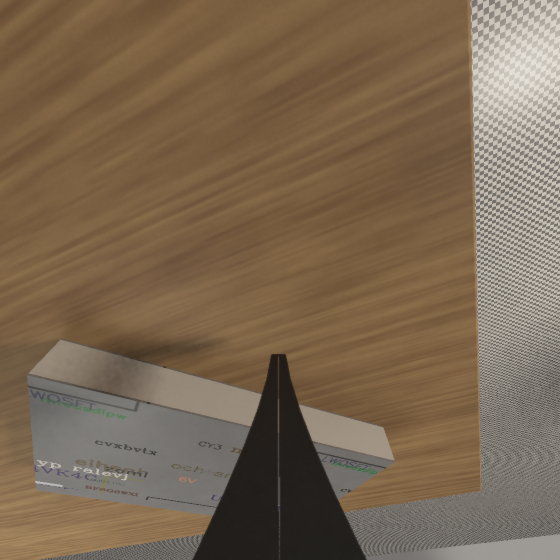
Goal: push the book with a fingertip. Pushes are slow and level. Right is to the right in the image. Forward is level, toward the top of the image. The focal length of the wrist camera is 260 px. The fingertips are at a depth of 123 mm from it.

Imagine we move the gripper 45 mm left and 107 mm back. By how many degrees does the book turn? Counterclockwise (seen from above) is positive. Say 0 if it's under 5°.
0
